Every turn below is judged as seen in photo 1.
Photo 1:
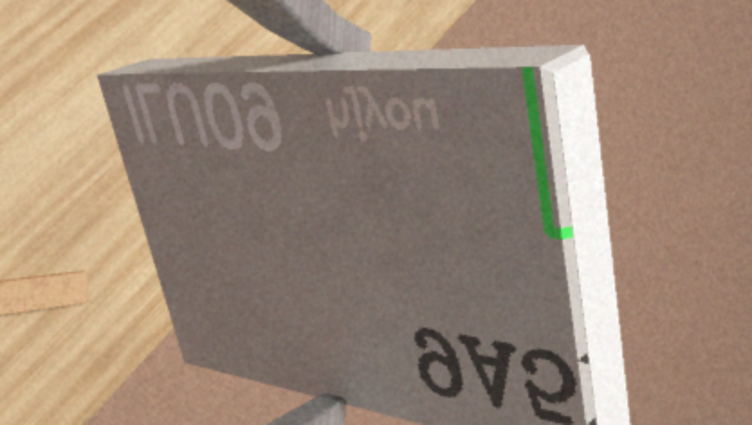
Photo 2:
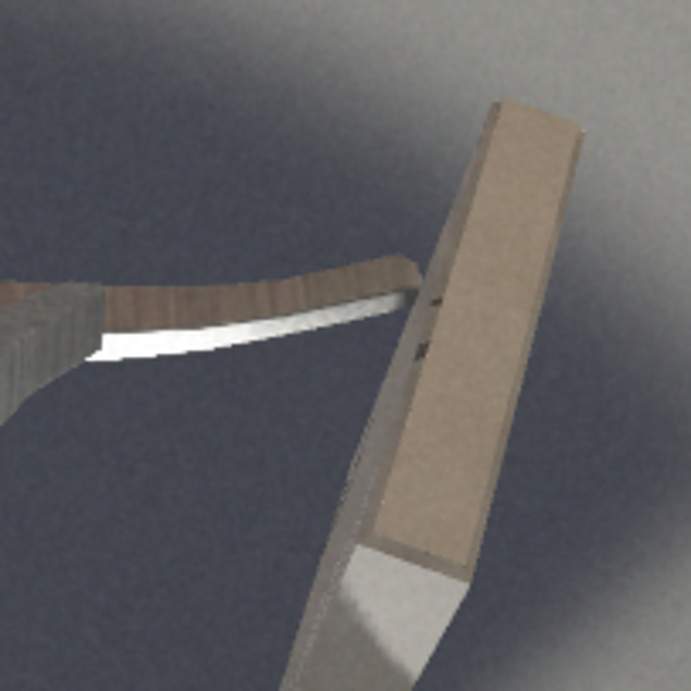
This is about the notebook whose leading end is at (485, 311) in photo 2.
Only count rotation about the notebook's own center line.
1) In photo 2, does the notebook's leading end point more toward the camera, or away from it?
Toward
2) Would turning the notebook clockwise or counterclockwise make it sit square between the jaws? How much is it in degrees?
Clockwise, 22.9 degrees
